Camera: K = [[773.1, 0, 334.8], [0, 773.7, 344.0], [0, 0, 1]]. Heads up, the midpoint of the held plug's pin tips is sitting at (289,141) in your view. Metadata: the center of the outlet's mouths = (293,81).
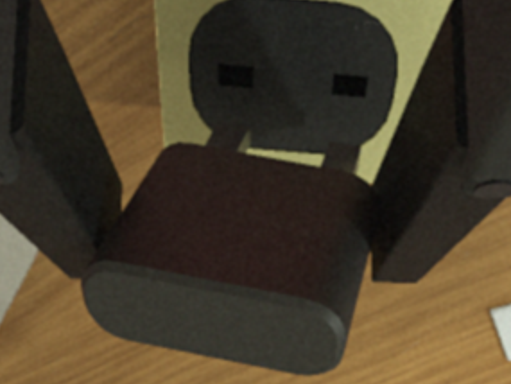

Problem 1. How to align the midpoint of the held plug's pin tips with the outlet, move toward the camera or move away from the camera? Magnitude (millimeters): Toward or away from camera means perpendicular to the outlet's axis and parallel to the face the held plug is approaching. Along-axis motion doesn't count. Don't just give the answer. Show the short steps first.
Tip at (289,141), outlet at (293,81)
Gap along the axis ≈ 7.7 mm
Pushed straight in, it lands at (290,120)
Its miss has a component of 39.2 px away from the camera
Scale that way ≈ 4.6 px/mm
Offset = 39.2 / 4.6 = 8.5 mm
Final answer: toward, 8.5 mm
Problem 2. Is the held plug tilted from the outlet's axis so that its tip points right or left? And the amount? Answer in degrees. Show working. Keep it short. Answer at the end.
Tip at (289,141)
50 mm back along its center line: (213,316)
If it were straight, that would be at (283,326)
The difference has a component of 70.5 px left
At about 6.67 px/mm, that's 70.5 / 6.67 = 10.6 mm
Its rear end leans asin(10.6 / 50) = 12° that way, so its tip points right
Final answer: right, 12°
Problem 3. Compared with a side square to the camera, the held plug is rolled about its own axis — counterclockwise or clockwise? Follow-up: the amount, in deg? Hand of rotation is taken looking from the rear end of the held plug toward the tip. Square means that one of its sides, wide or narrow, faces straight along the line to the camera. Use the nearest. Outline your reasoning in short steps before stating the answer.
Across its tip, its midline runs from (219,128) to (361,154)
Square to the camera, that would run from (222,109) to (355,172)
So it's rolled about 18° counterclockwise
Final answer: counterclockwise, 18°
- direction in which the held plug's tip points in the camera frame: [0.19, -0.71, 0.68]
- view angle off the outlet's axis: 29°
